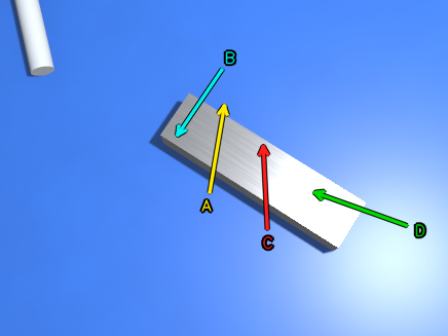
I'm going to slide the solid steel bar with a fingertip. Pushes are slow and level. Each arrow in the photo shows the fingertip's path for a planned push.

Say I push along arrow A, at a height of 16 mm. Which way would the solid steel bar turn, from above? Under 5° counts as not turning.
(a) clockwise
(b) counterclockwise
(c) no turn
a
